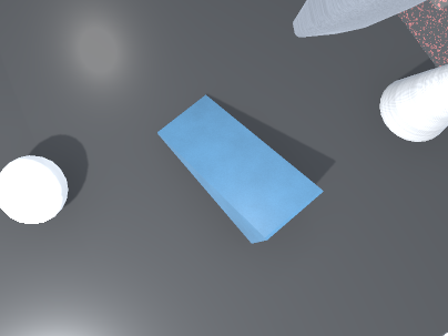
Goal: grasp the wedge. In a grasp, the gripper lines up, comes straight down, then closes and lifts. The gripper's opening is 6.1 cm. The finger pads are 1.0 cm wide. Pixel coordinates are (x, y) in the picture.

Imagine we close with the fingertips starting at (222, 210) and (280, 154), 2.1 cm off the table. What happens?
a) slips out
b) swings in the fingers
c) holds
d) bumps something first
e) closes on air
c
